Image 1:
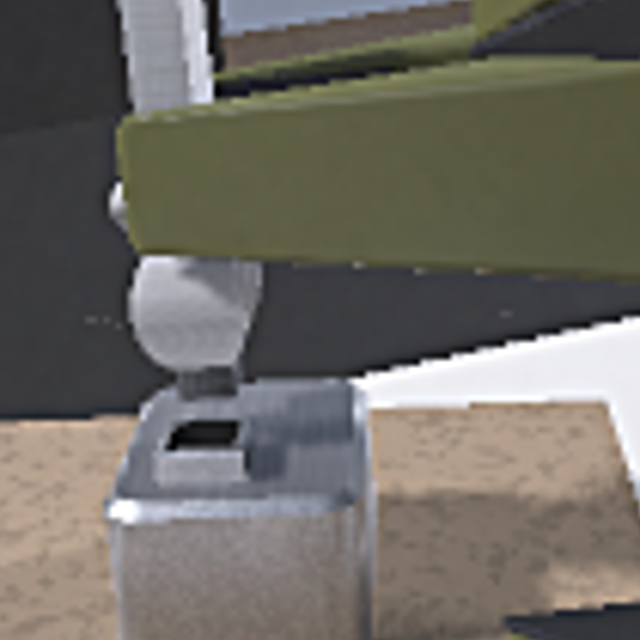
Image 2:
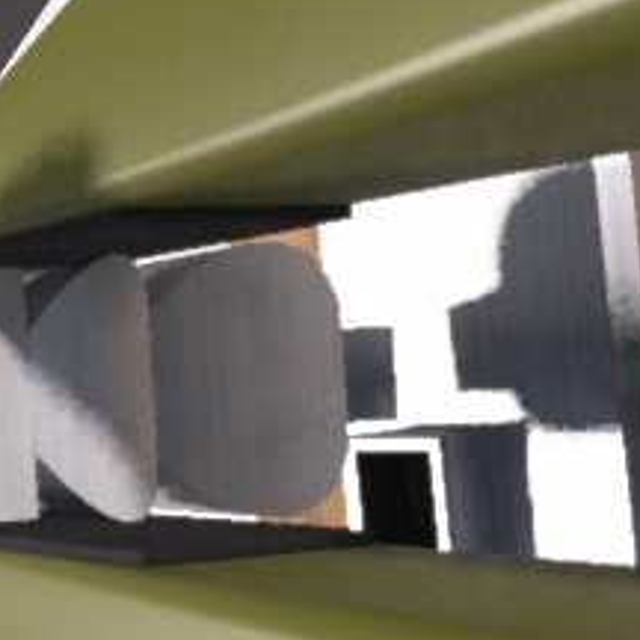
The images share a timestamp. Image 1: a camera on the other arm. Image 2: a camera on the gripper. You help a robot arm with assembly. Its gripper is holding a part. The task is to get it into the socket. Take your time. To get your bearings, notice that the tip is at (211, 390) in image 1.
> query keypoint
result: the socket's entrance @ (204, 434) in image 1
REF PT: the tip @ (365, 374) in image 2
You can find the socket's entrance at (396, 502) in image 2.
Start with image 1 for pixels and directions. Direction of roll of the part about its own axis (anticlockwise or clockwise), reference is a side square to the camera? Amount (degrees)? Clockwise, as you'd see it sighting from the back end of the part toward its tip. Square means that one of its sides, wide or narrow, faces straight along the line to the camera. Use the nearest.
Hard to tell from this view: somewhere between 23° clockwise and 28° anticlockwise. I'd look again from closer, or from another side.

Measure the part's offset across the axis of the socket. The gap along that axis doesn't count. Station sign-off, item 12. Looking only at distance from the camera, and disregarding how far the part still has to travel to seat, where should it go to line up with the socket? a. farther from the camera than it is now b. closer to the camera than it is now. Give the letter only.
b

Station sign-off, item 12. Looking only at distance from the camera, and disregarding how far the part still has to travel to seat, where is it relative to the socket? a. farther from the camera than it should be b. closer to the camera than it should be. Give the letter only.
a

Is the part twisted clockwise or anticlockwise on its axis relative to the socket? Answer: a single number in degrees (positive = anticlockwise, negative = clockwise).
0

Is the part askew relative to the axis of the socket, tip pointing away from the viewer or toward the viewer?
toward

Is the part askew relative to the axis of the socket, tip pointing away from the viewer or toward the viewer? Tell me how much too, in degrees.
toward, 3°

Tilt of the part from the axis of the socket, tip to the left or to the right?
right
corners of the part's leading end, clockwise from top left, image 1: (187, 383), (242, 379), (236, 398), (179, 402)
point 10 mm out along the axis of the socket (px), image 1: (197, 363)
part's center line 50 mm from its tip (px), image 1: (166, 26)
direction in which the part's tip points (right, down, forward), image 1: [0.10, 0.95, 0.28]
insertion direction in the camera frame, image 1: [0.06, 0.94, 0.33]
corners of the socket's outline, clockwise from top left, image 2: (353, 450), (430, 450), (441, 558), (364, 552)
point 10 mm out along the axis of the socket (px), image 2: (300, 516)
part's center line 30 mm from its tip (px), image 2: (51, 391)
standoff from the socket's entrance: 2 mm
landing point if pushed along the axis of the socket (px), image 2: (381, 372)
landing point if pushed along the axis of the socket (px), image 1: (212, 402)
